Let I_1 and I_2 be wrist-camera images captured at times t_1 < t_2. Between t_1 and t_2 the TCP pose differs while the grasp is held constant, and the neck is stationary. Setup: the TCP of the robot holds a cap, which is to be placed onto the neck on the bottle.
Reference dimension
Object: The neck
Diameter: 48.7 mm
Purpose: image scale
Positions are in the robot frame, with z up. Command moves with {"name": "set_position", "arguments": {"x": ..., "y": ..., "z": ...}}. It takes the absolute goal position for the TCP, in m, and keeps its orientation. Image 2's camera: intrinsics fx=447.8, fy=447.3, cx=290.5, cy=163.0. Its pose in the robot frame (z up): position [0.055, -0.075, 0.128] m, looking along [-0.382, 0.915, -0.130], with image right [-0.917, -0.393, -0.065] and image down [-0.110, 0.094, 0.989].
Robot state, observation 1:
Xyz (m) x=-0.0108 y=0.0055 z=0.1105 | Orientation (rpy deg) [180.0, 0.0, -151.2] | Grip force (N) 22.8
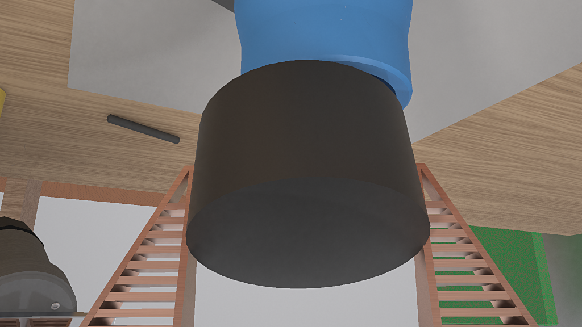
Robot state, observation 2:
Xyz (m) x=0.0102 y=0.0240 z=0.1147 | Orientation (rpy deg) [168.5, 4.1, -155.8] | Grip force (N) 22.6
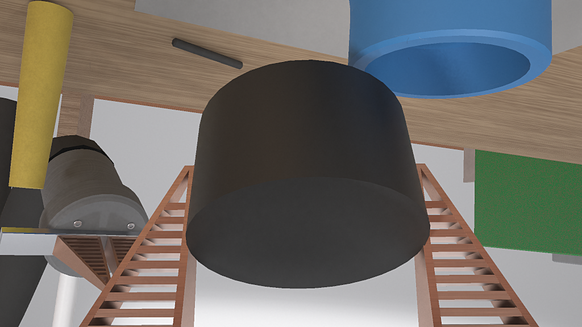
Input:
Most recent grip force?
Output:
22.6 N

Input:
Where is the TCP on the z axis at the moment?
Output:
0.1147

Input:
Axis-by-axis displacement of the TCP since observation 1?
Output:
x=0.0210 y=0.0185 z=0.0042
